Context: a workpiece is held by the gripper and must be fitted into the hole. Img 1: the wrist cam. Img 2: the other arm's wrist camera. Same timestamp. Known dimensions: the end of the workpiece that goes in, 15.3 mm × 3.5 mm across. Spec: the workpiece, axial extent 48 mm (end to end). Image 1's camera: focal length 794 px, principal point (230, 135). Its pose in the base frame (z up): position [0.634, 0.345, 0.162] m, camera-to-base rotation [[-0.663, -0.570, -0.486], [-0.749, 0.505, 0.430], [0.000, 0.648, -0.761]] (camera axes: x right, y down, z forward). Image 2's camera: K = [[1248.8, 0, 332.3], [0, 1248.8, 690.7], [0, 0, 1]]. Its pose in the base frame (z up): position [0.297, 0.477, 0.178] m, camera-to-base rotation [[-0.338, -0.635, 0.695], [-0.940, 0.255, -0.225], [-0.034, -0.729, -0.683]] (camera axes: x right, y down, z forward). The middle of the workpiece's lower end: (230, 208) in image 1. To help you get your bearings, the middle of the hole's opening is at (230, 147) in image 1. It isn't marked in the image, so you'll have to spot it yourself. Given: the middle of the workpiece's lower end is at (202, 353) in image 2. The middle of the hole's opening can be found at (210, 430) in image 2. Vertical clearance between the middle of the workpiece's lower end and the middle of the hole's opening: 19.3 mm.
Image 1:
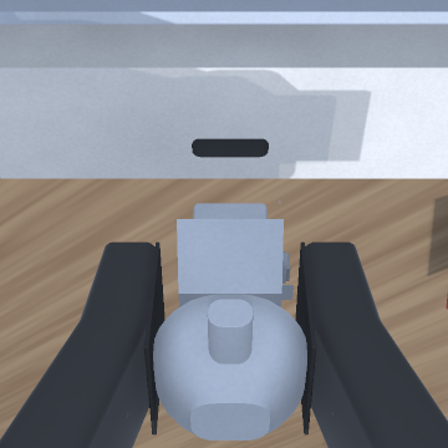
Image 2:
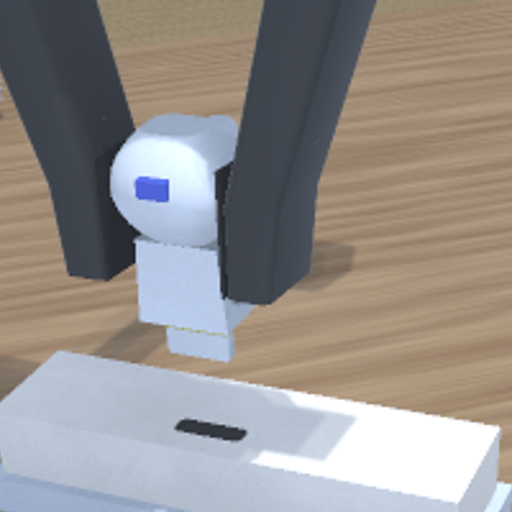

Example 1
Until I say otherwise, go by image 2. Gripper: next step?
It's lined up and straight, so guide it straight in.
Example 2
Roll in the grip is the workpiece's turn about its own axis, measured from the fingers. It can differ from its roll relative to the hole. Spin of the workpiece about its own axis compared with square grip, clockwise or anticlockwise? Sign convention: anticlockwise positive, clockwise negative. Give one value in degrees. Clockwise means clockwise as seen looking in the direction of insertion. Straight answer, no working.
0
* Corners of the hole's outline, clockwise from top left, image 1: (191, 138), (268, 138), (268, 157), (192, 157)
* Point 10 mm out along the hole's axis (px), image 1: (230, 178)
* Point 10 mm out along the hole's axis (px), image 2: (206, 391)
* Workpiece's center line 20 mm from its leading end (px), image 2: (192, 266)
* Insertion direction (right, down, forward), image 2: [0.03, 0.73, 0.68]
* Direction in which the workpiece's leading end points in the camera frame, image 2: [0.03, 0.73, 0.68]
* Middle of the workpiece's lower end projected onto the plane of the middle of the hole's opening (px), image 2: (210, 430)
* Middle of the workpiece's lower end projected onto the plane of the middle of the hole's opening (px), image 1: (230, 147)
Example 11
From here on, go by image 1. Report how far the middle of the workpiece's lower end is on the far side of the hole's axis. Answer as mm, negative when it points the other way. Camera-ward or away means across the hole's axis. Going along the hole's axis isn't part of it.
0.0
